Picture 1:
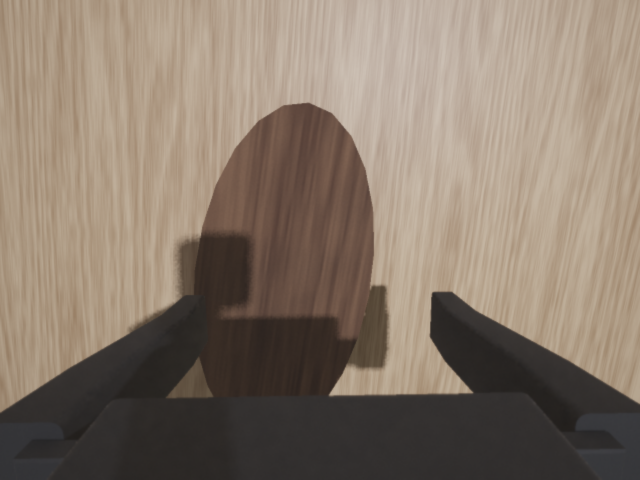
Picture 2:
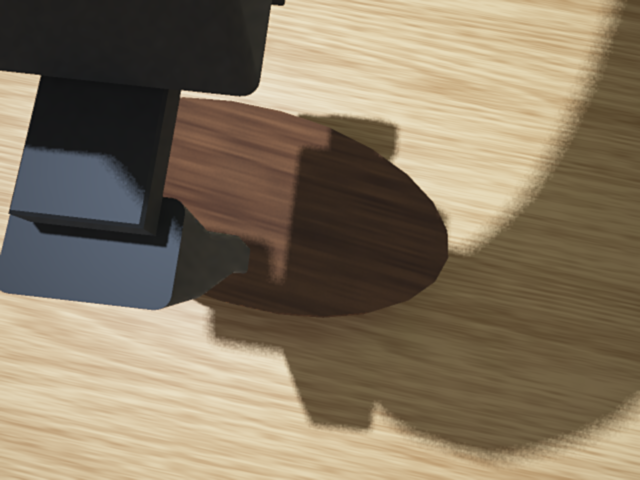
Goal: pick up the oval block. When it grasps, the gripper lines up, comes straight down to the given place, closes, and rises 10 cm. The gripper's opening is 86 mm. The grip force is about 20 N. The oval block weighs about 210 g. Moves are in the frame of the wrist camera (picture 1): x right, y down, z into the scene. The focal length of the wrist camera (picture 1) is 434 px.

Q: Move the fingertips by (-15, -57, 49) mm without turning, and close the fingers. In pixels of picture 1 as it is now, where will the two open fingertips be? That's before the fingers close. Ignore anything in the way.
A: (201, 185) and (374, 183)

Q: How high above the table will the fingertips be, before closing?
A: 16 mm

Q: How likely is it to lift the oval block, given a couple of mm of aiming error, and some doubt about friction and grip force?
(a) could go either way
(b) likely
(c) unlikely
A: b
